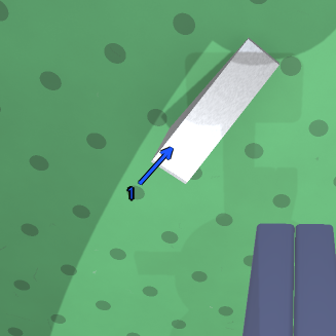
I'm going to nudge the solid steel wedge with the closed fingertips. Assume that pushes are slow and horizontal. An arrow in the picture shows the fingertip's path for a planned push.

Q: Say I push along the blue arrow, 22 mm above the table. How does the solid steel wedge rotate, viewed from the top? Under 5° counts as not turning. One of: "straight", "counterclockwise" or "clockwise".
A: straight
